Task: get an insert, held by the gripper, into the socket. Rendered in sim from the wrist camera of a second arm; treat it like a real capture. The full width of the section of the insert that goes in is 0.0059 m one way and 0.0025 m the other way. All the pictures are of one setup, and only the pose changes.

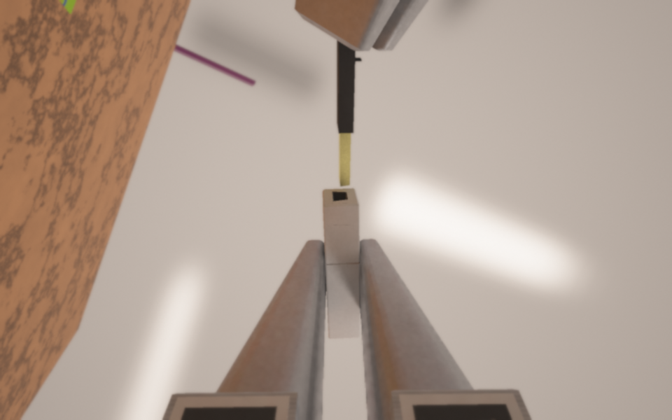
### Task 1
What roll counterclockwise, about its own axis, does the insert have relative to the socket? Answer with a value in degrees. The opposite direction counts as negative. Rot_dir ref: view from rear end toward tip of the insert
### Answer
0.8
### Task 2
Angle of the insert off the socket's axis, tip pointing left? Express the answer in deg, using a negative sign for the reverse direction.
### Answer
1.7
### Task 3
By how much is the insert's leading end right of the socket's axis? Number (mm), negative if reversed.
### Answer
1.2
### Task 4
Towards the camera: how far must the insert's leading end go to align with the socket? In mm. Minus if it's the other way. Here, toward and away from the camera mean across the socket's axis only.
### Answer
5.9
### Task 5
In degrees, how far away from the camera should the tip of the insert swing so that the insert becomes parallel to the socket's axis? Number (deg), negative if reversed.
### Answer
-9.2
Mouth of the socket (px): (339, 195)

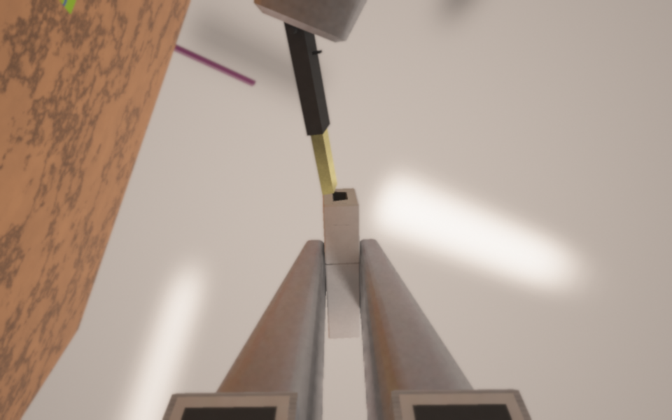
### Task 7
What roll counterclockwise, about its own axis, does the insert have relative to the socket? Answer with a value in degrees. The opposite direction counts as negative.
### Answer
-13.1
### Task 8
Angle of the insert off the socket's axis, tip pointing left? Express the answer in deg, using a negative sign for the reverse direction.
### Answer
-7.9
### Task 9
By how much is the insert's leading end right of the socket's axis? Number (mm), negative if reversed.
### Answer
-2.2
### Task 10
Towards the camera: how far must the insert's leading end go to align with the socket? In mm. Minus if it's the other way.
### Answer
-3.7
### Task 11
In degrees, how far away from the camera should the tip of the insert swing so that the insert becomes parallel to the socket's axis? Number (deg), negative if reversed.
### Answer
-5.2
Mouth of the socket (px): (339, 195)

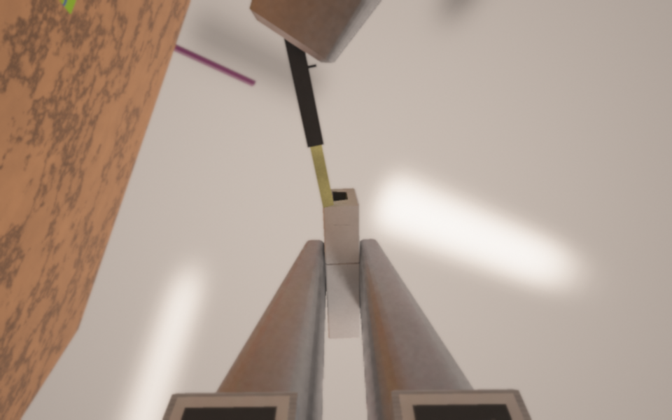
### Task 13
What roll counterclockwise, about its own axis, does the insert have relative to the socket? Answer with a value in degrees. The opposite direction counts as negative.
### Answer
2.3
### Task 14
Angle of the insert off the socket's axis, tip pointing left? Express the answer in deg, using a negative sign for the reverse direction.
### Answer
-8.9
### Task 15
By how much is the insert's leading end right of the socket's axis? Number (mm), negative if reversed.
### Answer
-2.9
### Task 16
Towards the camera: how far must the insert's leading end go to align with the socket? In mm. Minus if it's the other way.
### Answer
-5.3
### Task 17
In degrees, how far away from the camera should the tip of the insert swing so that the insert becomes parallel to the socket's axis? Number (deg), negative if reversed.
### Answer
-0.4
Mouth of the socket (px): (339, 195)

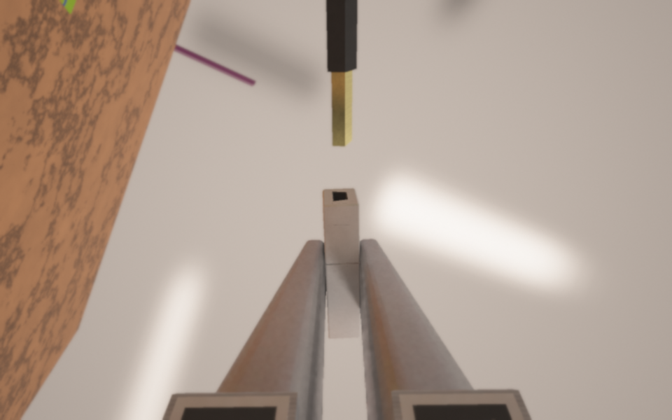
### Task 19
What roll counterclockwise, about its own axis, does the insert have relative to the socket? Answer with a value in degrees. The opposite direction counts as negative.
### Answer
-20.9
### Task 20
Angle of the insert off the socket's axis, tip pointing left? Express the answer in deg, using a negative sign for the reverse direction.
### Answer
1.1
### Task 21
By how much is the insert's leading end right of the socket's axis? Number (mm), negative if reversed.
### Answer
0.9
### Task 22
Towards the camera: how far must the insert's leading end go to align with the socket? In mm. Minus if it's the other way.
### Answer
-9.2
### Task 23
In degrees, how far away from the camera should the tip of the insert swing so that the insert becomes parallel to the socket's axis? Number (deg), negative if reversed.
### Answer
-3.4
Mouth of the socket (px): (339, 195)

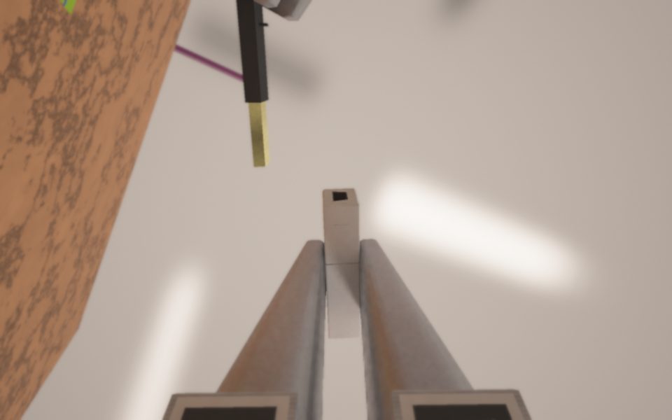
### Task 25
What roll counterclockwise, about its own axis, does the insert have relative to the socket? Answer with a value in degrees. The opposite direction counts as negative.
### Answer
-4.3
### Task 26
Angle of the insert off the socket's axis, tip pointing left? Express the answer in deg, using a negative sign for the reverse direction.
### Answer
1.3
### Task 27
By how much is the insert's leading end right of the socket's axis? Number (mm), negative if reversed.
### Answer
-17.9
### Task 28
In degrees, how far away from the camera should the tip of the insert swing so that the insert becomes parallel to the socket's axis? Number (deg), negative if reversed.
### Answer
1.2
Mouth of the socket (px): (339, 195)

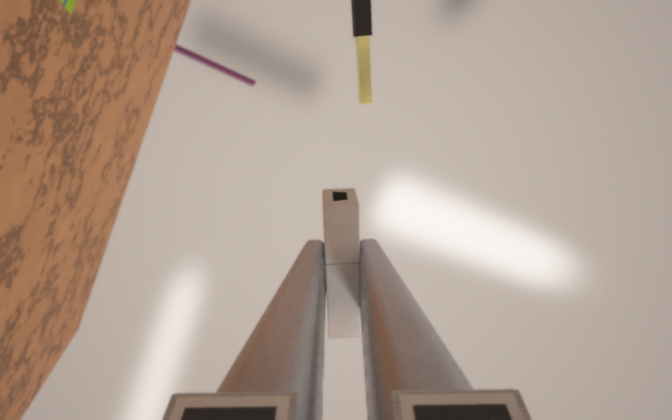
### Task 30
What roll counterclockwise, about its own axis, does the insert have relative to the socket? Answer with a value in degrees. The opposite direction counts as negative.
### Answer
-0.1
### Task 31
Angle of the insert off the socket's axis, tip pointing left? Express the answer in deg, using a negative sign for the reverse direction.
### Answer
-2.8
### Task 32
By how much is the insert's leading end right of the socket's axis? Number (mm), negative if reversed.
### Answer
6.3
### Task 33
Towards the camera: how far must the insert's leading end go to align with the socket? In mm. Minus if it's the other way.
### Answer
5.1
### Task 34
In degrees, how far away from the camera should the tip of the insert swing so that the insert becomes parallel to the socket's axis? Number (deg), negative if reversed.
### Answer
-2.0
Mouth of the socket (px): (339, 195)

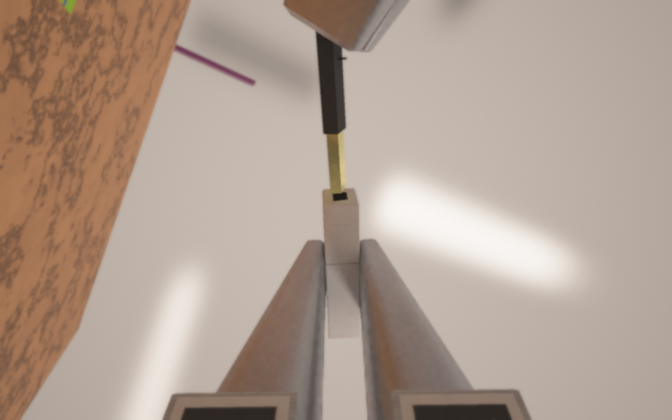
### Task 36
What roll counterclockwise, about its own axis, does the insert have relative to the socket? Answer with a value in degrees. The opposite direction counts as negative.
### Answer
-16.4
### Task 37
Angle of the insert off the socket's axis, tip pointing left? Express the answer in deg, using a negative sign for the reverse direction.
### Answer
-1.9
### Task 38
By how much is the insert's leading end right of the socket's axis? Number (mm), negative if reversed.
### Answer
-0.2
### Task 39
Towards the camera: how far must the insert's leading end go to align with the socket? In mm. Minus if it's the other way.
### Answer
0.0
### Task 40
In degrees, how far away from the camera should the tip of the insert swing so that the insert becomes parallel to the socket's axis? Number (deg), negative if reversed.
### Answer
0.0
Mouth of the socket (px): (339, 195)

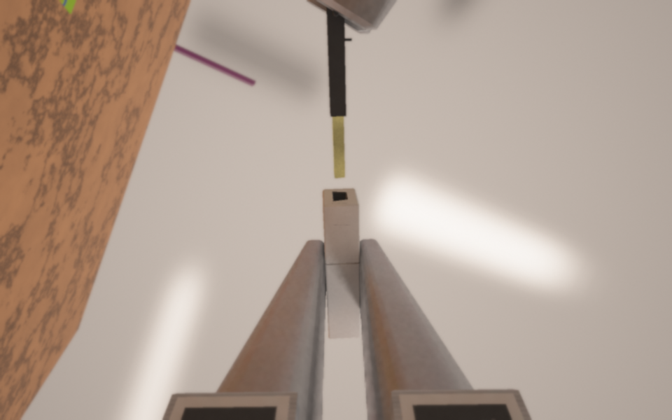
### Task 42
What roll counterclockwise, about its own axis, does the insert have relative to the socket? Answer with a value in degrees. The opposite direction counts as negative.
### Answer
0.0
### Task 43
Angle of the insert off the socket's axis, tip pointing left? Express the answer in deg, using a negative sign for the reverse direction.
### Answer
0.0
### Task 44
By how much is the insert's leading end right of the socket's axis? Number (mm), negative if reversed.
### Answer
0.0
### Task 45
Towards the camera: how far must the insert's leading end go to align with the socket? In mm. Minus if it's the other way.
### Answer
0.0
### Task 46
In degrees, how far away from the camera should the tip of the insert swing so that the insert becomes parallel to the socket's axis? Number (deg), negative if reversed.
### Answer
0.0
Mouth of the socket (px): (339, 195)
